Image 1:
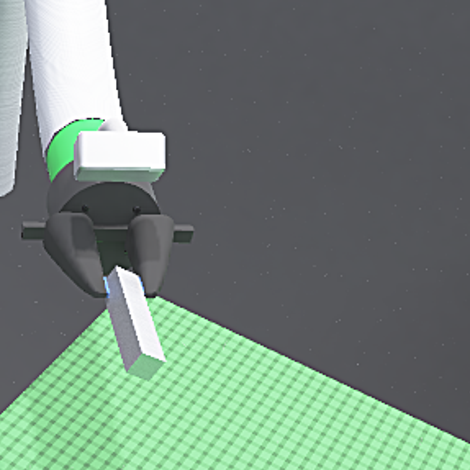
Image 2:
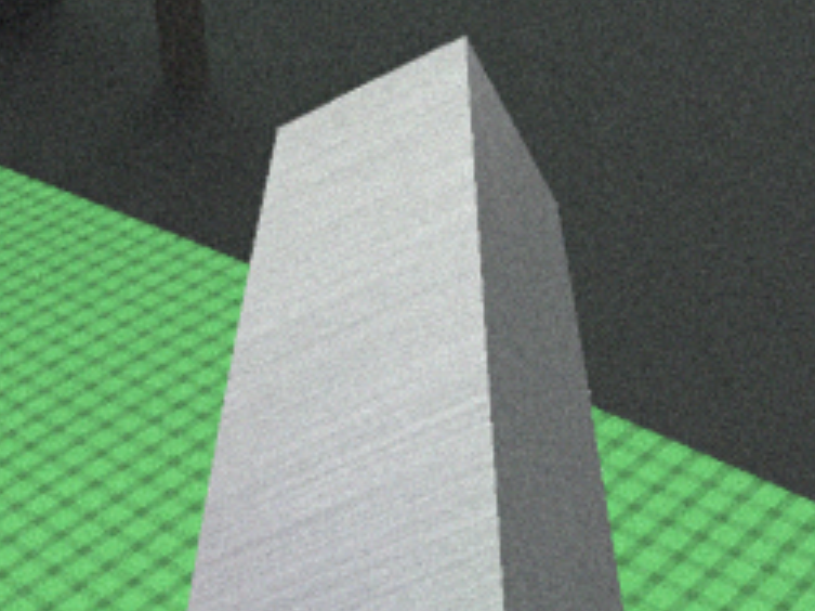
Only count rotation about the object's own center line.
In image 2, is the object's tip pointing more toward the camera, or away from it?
away
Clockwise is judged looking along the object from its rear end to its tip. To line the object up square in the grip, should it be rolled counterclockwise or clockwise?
clockwise
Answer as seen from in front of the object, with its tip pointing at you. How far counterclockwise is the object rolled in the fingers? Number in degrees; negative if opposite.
-25
